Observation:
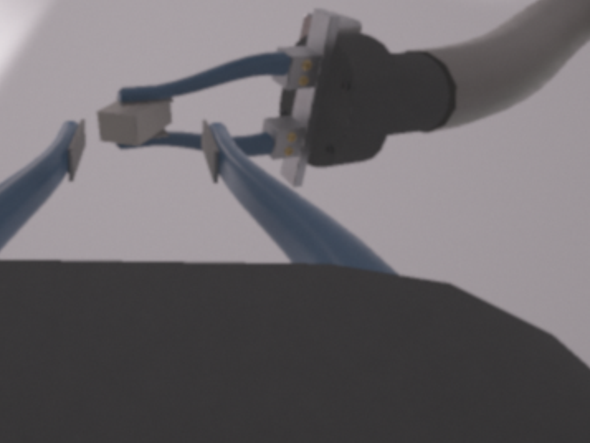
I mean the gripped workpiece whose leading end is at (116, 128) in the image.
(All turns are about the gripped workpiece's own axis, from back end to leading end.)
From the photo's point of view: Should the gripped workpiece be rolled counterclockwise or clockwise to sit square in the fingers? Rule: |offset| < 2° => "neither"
clockwise
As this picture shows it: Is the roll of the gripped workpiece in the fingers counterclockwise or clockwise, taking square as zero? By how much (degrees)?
14° counterclockwise
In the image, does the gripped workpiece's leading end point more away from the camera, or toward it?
toward
